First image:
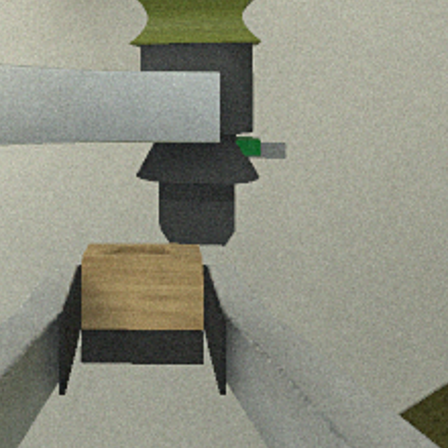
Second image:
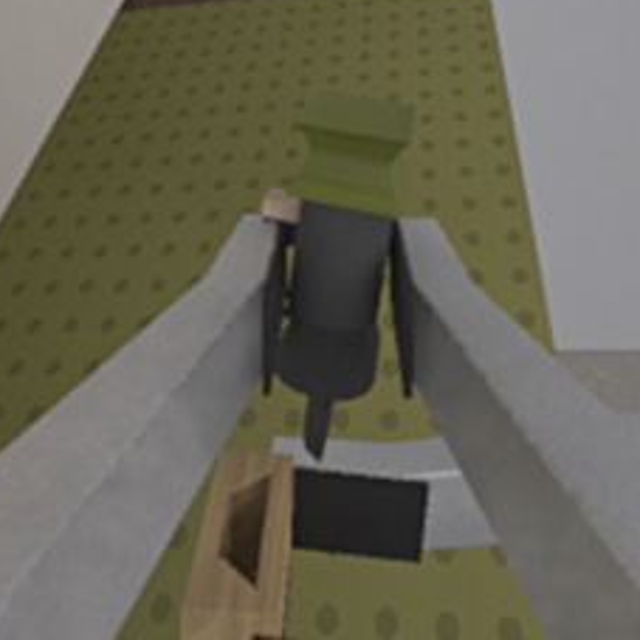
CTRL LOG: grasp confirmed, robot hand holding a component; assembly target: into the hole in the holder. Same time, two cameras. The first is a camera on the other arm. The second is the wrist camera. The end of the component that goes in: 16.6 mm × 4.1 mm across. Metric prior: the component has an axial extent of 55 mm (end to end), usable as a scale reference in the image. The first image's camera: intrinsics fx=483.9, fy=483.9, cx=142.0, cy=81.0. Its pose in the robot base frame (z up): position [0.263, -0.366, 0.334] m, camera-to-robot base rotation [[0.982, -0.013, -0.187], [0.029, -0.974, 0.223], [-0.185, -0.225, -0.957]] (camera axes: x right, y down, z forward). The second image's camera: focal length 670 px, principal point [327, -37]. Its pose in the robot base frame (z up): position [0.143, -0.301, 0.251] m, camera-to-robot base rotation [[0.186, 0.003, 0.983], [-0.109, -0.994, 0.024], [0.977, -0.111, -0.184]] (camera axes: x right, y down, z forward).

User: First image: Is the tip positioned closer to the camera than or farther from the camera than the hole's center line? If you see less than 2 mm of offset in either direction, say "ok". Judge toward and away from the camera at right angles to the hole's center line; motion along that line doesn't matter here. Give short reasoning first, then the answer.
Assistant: The first image: tip at [197, 242], hole at [142, 250]
The second image: tip at [317, 435], hole at [244, 520]
Let g be the gap along the axis, d the offset away from the first image's camera, and s the offset to the right in the first image
s ≈ 12.7 mm
In the first image it looks 1.6 mm out along the axis: 0.97 g + 0.25 d - 0.01 s = 1.6
In the second image it looks 11.6 mm across the axis (right is positive): -0.99 d + 0.14 s = 11.6
Solving: g = 4.3 mm, d = -9.9 mm
Final answer: Closer
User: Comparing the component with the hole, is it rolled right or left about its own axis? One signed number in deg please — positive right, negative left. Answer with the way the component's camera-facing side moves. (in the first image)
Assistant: -8
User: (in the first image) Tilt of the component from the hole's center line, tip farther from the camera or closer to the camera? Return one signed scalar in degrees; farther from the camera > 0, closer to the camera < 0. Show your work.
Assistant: If it were straight, the component would be seen about 76° from end-on
It's seen about 71° from end-on
Its tail end leans 76 - 71 = 5° closer to the camera, so its tip points farther from the camera
Final answer: +5
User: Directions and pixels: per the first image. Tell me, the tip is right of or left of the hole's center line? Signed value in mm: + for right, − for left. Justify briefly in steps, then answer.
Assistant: Tip at [197, 242], hole at [142, 250]
Gap along the axis ≈ 4.4 mm
Pushed straight in, it lands at [197, 262]
Its miss has a component of 54.6 px right
Scale that way ≈ 4.28 px/mm
Offset = 54.6 / 4.28 = 12.8 mm
Final answer: +12.8
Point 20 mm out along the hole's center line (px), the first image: [143, 167]
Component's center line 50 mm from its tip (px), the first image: [195, 18]
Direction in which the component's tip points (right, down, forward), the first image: [0.01, 1.00, 0.02]
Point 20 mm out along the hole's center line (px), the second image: [249, 387]
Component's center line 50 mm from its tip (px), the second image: [357, 143]
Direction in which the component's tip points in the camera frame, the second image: [-0.14, 0.99, 0.02]
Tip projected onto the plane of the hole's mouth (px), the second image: [316, 462]
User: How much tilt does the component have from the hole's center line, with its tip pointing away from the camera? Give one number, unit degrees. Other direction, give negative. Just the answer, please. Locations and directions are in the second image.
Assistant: +1
